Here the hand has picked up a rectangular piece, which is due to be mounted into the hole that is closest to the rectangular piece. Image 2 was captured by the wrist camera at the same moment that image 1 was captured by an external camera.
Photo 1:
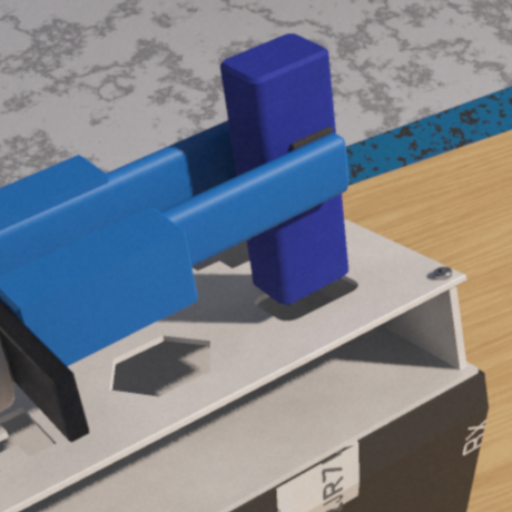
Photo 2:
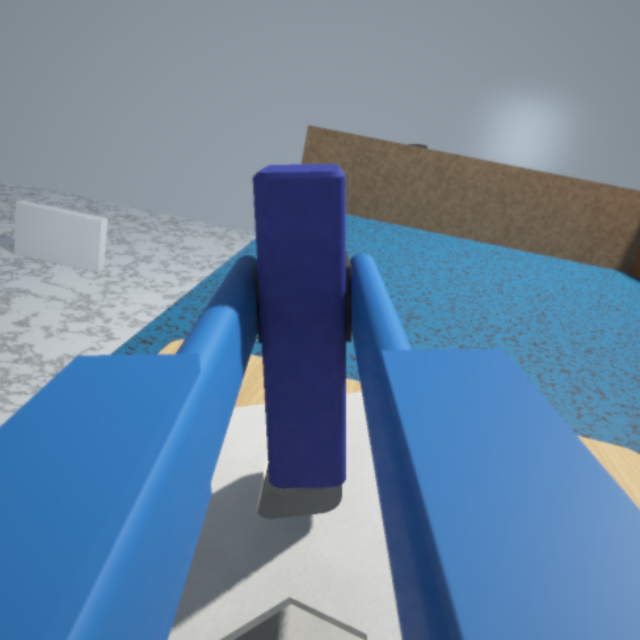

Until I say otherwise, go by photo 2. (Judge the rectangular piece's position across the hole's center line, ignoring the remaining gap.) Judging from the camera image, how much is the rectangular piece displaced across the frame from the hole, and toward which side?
3.0 mm toward the right

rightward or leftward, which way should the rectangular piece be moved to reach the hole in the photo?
leftward

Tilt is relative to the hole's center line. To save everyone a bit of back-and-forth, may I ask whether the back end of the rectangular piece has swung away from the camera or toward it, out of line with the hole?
Toward

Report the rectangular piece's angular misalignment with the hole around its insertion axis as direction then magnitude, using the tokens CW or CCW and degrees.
CCW 2

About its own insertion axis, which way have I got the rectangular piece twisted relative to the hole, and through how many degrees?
Counterclockwise, through 2 degrees.

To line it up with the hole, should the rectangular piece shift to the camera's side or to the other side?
the other side

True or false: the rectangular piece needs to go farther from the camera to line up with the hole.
True

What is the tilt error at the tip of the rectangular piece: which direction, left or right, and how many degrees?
Left, 8°

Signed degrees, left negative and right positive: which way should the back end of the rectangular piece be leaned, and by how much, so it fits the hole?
-8°

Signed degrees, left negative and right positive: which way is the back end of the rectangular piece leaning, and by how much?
+8°
